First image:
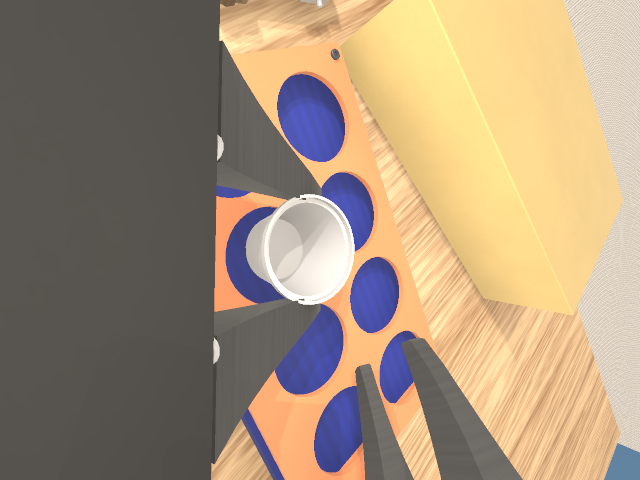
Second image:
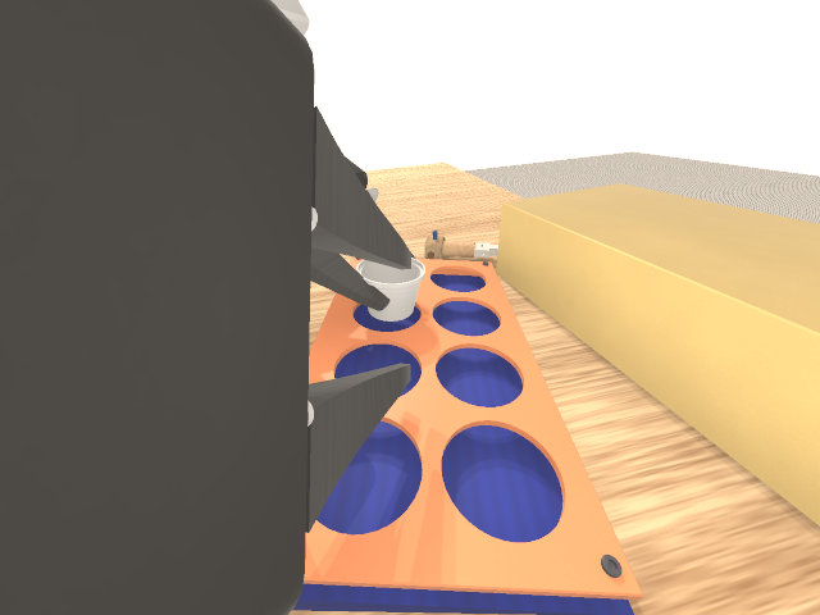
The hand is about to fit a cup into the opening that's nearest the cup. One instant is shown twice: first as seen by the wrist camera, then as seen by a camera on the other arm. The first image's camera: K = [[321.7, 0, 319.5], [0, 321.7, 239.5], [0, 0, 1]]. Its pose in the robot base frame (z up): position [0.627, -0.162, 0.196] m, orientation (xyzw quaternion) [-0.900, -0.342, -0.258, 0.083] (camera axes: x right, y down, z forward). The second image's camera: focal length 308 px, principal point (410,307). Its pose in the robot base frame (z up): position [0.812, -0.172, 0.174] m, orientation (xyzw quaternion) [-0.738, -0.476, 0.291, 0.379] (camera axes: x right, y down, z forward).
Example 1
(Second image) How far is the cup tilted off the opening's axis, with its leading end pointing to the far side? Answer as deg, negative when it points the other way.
0
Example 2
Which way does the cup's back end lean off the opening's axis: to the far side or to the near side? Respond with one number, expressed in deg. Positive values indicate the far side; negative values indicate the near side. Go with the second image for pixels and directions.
0
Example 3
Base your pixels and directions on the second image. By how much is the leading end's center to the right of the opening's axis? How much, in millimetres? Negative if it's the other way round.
+2.0
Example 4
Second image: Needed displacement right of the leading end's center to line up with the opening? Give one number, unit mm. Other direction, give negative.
-2.0
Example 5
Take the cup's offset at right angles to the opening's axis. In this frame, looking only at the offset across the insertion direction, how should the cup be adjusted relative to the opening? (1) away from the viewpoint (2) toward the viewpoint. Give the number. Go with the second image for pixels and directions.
2
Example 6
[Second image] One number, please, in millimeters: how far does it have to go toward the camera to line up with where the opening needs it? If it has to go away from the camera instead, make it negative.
+1.7 mm
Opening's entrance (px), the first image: (273,255)
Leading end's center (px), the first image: (276,249)
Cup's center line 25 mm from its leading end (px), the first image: (313,249)
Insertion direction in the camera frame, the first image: [-0.60, 0.02, 0.80]
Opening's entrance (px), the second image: (387,310)
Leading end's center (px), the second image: (390,308)
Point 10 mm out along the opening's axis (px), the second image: (387,295)
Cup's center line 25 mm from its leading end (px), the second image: (391,268)
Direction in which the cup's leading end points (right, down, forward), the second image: [-0.04, 0.84, 0.54]
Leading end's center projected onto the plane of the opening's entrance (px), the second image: (390,309)
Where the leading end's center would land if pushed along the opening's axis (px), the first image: (275,249)
